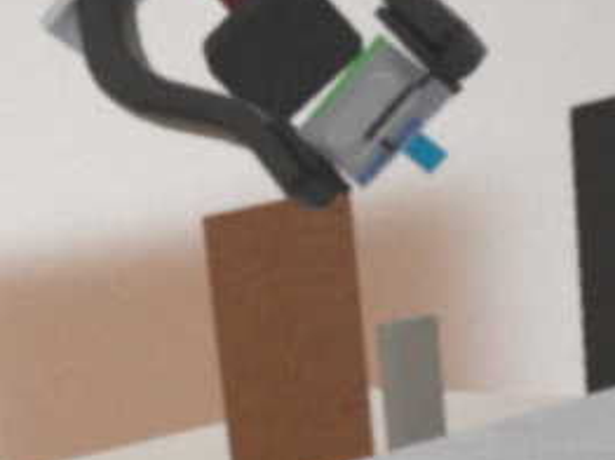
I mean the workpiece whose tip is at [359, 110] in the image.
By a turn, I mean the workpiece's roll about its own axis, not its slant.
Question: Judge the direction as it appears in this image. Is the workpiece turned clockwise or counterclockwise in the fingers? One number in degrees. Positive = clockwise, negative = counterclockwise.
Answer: -5.6
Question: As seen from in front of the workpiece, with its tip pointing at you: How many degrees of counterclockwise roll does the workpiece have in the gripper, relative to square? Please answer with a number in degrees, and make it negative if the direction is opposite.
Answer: 5.6
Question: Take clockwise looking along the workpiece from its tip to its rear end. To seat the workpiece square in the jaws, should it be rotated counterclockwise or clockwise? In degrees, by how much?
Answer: 5.6° clockwise
